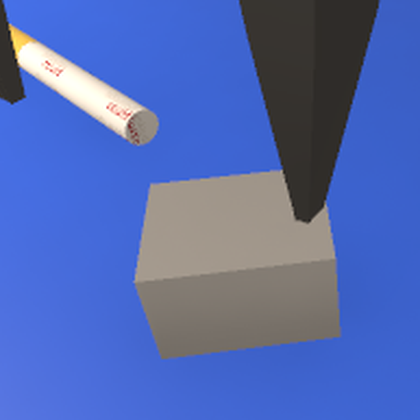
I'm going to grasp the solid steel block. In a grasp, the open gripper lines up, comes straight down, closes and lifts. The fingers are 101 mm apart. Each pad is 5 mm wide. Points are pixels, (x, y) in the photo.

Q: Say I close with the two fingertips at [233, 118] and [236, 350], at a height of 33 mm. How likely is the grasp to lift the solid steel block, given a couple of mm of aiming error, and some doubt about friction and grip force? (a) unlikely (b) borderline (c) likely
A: b
